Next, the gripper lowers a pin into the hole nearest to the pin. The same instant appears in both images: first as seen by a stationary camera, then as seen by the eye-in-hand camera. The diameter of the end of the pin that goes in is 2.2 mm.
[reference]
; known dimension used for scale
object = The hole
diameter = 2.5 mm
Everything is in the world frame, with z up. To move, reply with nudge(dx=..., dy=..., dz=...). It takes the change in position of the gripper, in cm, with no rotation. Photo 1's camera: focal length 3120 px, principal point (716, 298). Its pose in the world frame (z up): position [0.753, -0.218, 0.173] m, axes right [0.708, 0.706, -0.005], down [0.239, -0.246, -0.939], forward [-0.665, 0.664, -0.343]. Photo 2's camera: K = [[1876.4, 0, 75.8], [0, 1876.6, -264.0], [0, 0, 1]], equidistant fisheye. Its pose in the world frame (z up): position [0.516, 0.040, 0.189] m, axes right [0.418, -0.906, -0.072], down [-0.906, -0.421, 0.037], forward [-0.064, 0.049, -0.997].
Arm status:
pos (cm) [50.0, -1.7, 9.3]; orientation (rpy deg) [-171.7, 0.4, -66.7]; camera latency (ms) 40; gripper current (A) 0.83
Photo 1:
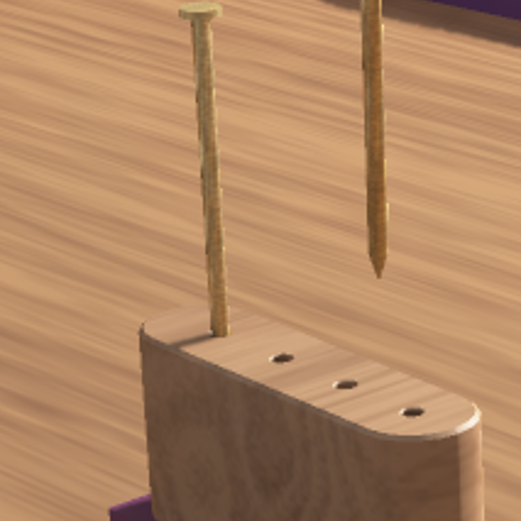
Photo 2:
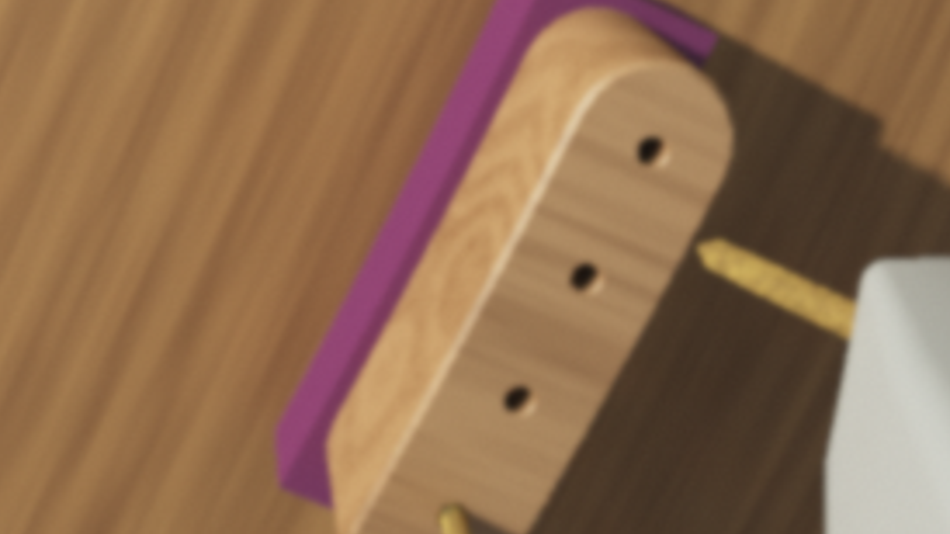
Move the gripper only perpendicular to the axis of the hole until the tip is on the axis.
nudge(dx=0.3, dy=0.2, dz=0.0)

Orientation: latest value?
[-171.7, 0.4, -66.7]
